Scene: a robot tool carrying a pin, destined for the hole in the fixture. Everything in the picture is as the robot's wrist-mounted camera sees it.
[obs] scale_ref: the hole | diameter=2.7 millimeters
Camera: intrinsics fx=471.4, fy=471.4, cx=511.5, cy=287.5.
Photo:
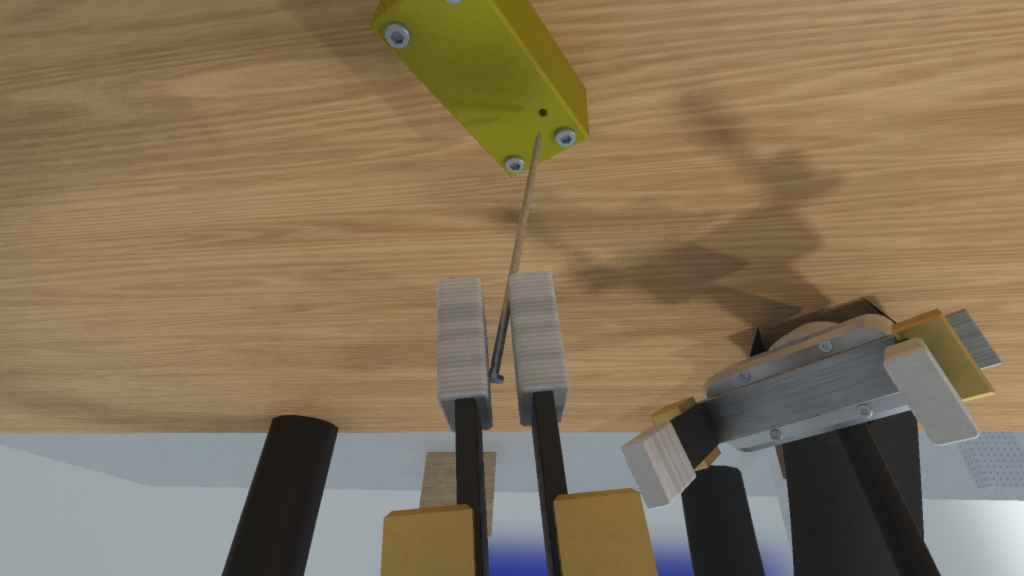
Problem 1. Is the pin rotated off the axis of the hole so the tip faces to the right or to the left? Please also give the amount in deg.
Right, 7.4 degrees

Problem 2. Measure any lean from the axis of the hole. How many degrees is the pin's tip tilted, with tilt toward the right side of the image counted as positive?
7.4°

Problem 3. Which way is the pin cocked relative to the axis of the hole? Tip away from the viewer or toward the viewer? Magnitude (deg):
Toward, 6.6 degrees

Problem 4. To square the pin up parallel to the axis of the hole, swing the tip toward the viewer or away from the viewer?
Away

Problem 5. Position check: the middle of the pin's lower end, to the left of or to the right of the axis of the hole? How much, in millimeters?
Left, 0.7 mm

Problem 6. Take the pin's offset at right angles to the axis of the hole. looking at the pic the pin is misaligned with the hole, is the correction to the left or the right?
to the right
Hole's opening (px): (542, 113)
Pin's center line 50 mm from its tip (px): (511, 282)
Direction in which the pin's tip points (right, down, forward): [0.17, -0.88, 0.45]
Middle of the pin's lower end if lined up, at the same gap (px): (542, 132)
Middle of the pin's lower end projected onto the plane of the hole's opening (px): (540, 112)
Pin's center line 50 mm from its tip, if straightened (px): (538, 271)
